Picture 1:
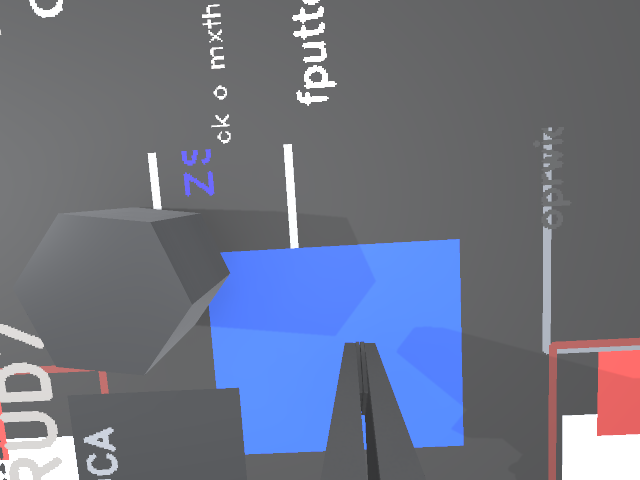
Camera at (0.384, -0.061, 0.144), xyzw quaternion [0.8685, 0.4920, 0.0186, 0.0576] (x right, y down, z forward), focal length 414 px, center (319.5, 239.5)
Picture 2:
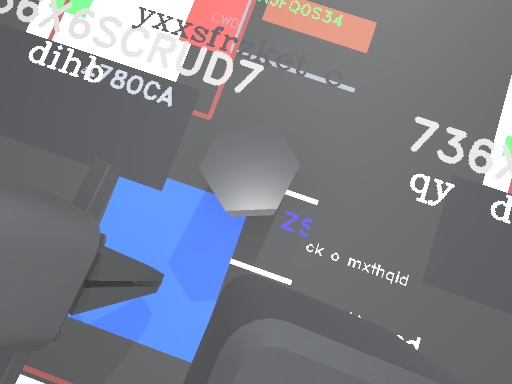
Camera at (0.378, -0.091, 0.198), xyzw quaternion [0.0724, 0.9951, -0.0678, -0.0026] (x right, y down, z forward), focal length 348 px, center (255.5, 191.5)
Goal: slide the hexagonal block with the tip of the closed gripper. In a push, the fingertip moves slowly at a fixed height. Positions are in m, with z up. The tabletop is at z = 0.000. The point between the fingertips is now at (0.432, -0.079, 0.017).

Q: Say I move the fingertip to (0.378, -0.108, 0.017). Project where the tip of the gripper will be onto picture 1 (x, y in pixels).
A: (190, 254)

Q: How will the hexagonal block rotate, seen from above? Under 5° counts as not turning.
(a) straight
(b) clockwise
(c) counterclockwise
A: c

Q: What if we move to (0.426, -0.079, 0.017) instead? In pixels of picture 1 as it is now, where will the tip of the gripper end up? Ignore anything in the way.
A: (348, 335)

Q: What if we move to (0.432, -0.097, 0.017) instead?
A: (312, 379)
